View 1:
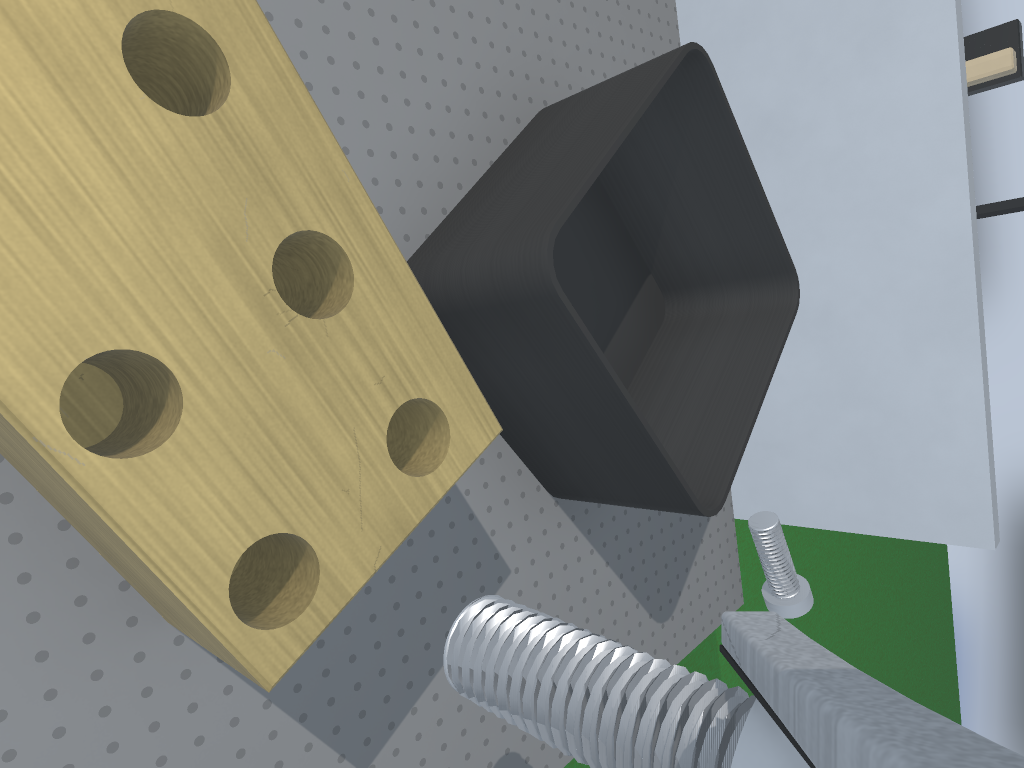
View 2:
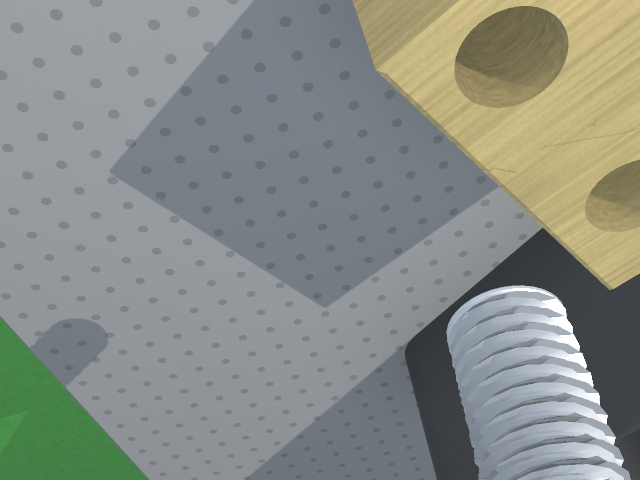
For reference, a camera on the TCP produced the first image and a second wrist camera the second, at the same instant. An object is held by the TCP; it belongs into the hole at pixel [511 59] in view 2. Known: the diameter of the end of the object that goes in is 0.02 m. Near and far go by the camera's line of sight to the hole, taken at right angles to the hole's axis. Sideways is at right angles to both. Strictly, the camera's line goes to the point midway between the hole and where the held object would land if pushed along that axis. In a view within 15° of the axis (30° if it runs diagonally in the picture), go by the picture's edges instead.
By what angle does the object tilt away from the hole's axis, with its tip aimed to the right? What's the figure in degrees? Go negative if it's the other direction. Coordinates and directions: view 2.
+3
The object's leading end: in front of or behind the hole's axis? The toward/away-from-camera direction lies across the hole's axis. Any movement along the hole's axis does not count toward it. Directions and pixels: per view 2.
behind
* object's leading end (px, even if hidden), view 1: (479, 643)
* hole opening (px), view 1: (276, 580)
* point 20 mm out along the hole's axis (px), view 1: (323, 599)
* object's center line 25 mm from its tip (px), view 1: (576, 688)
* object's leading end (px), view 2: (504, 323)
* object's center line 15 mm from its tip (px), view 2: (528, 400)
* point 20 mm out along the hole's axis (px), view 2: (549, 127)
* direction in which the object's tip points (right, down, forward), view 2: [-0.07, -0.70, 0.71]
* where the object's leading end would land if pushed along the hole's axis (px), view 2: (448, 176)
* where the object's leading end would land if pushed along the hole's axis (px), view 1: (375, 604)
